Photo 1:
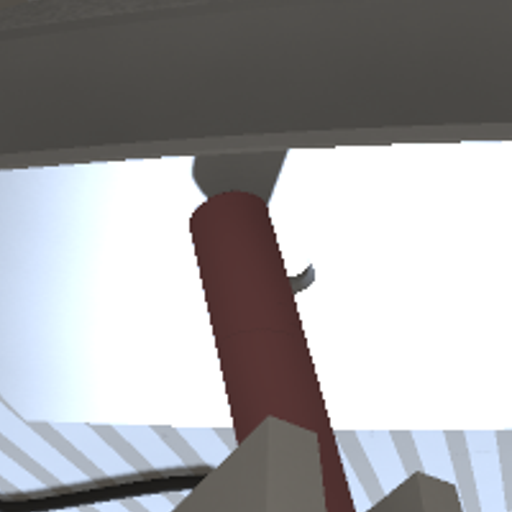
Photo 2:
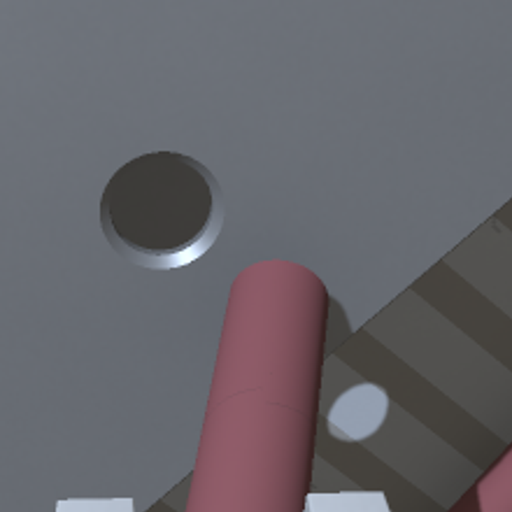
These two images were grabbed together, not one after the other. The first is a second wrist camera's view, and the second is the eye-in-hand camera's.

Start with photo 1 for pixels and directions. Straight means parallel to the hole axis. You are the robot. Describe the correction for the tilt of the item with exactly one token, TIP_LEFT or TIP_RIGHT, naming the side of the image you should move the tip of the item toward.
TIP_RIGHT
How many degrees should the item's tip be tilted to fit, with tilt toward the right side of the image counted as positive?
18°
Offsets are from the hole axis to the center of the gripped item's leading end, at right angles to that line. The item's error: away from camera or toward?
Toward the camera.
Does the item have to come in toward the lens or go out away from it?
out
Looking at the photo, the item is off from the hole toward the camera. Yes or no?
Yes
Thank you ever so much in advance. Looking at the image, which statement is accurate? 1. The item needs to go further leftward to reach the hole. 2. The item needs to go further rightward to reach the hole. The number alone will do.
2
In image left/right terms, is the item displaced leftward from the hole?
Yes
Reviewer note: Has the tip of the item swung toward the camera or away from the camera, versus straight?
The tip has swung 6° away from the camera.
